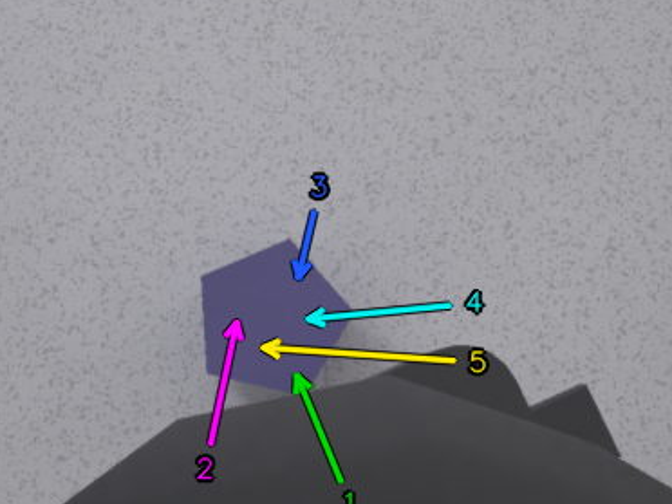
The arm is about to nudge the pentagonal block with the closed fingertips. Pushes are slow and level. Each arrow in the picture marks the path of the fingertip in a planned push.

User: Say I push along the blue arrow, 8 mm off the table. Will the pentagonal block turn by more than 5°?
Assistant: No
